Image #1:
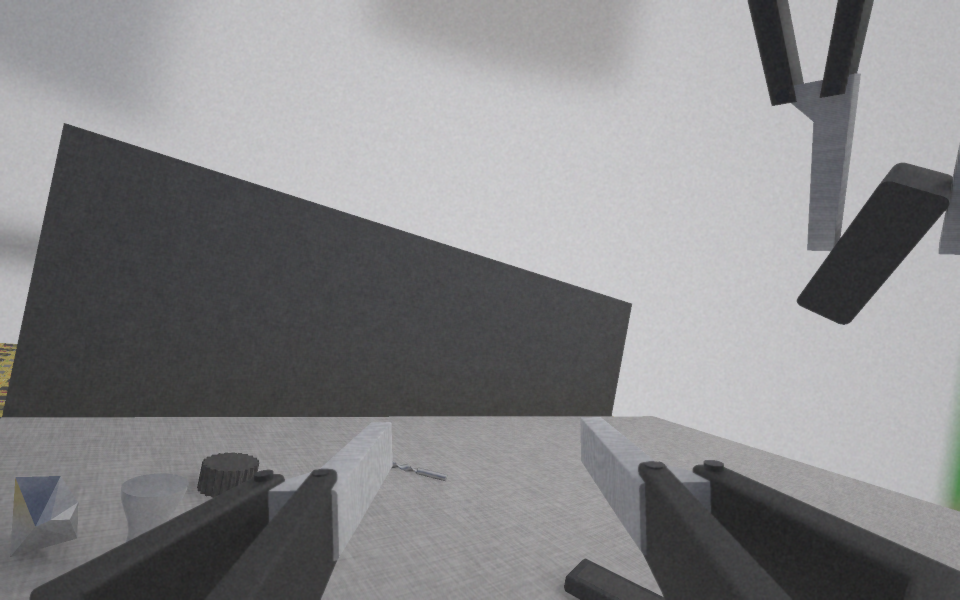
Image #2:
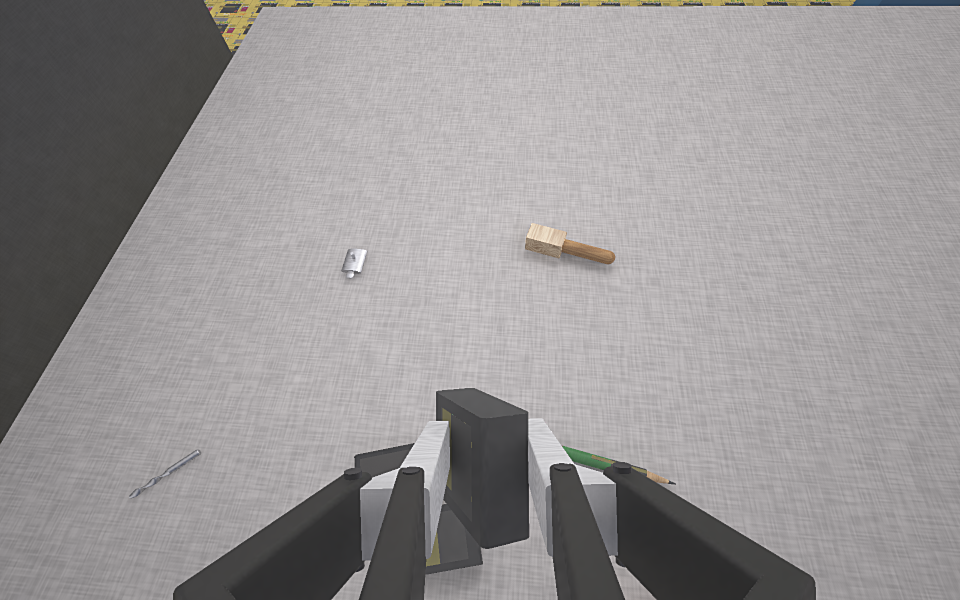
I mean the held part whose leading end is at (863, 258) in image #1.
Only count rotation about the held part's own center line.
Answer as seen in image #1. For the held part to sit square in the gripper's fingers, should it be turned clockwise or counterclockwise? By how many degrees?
counterclockwise, 24°
